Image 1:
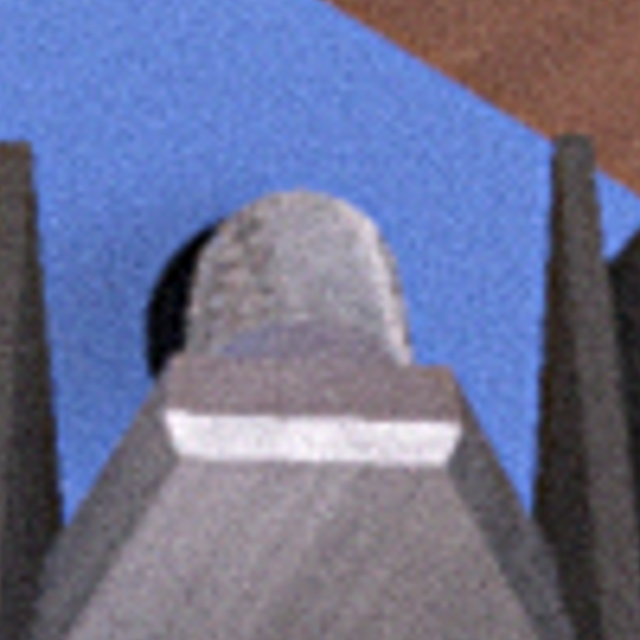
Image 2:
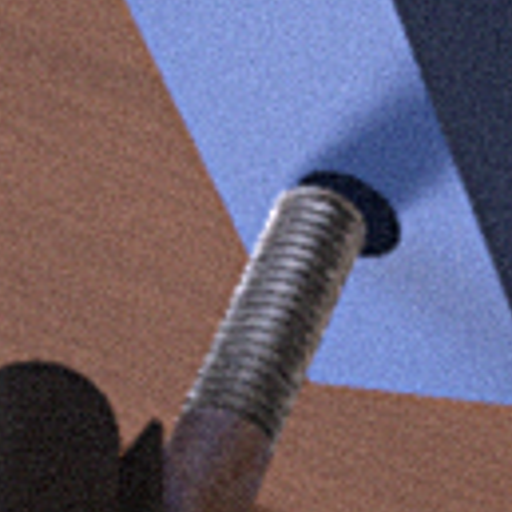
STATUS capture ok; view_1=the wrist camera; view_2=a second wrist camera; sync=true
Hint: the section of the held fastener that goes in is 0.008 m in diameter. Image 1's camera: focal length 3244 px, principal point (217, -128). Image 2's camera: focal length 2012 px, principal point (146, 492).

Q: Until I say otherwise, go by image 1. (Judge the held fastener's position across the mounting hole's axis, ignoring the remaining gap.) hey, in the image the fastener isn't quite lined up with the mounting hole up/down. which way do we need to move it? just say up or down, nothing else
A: down

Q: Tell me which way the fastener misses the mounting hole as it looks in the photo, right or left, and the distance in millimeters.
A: Right, 1.2 millimeters

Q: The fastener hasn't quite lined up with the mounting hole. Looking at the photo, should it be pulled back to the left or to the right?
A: It should be pulled back to the left.

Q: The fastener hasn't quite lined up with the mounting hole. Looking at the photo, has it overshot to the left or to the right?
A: It has overshot to the right.

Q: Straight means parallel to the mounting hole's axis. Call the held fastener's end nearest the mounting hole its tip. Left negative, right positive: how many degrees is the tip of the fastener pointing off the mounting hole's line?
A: 6°

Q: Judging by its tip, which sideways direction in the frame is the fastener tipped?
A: Right

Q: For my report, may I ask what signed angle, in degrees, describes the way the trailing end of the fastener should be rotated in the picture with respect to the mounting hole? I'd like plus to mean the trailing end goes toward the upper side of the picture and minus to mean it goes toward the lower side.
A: +6°

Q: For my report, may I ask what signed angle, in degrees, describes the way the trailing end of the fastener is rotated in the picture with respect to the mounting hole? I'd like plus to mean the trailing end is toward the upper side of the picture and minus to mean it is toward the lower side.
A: -6°
